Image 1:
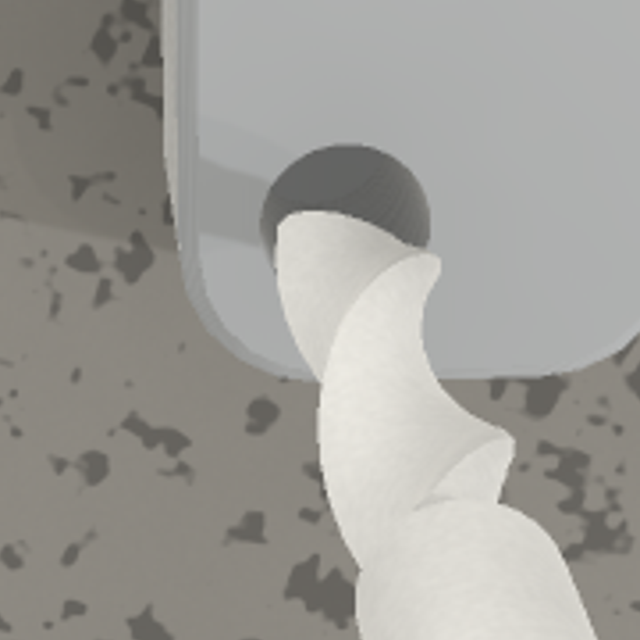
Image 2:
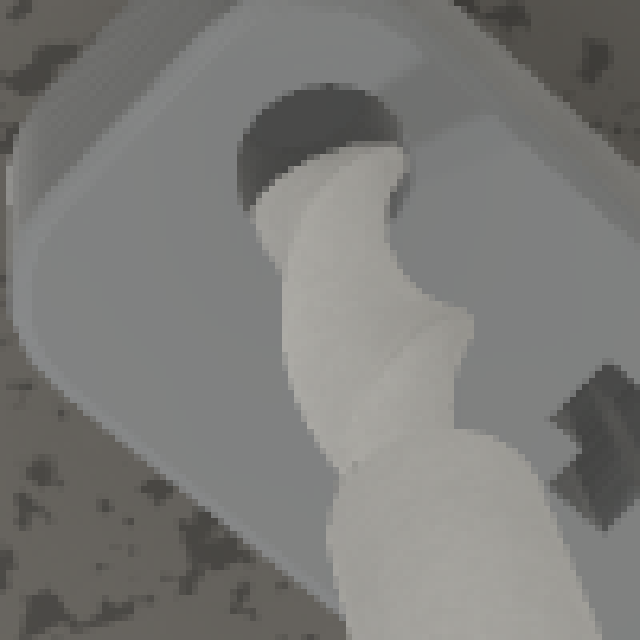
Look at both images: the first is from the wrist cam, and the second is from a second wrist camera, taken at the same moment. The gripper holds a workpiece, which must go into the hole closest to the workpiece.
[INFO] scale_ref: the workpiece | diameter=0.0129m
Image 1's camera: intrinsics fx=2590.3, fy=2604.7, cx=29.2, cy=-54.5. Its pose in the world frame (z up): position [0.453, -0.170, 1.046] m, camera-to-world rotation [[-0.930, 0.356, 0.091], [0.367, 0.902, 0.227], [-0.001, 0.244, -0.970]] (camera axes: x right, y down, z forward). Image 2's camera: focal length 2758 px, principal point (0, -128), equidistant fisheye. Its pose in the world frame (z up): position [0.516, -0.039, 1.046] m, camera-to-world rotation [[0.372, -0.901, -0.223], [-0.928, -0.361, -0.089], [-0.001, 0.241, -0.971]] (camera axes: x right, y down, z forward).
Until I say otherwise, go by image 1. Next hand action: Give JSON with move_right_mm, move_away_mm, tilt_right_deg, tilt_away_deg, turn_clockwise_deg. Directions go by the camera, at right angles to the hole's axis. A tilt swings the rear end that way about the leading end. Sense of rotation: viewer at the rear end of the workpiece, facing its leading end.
{"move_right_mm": 0.2, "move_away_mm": -0.3, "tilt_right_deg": 0, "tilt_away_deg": 0, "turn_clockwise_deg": 0}
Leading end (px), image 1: (351, 252)
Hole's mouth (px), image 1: (345, 226)
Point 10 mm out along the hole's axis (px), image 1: (359, 270)
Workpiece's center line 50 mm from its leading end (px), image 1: (445, 543)
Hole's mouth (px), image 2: (324, 169)
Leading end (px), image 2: (329, 188)
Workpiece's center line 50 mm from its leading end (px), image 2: (421, 475)
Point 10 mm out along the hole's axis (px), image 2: (339, 215)
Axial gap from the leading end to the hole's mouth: 5.1 mm
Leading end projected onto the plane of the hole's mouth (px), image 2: (322, 165)
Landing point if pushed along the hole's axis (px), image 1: (343, 230)
